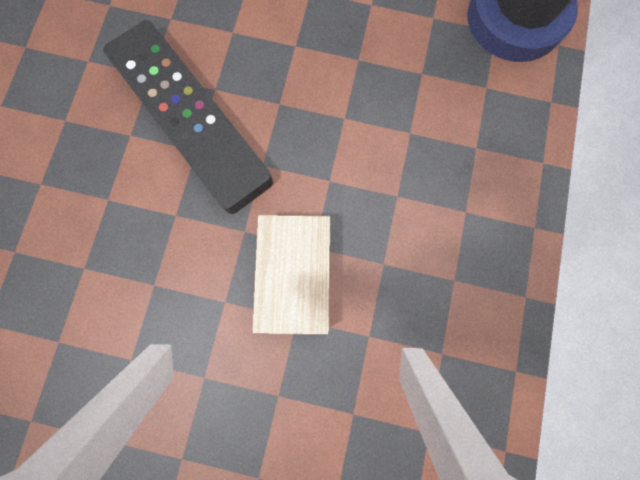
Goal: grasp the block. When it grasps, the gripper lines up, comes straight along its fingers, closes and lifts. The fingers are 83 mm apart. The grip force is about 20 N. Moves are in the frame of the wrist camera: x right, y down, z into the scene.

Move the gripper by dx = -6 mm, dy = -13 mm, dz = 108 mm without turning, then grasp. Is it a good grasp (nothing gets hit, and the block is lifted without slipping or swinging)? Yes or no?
No

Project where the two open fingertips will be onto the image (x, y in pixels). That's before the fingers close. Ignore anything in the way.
(233, 284) and (353, 286)

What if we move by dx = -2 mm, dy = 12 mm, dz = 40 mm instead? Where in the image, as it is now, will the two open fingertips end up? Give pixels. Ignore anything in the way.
(206, 355) and (377, 357)

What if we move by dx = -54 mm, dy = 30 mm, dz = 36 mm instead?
(91, 396) and (267, 398)

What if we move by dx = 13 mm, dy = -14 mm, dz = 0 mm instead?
(206, 323) and (434, 327)

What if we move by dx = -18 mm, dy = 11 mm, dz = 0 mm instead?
(123, 391) and (351, 393)

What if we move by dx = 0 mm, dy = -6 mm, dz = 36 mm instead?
(206, 320) and (381, 323)

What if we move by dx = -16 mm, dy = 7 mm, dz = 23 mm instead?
(159, 358) and (351, 361)
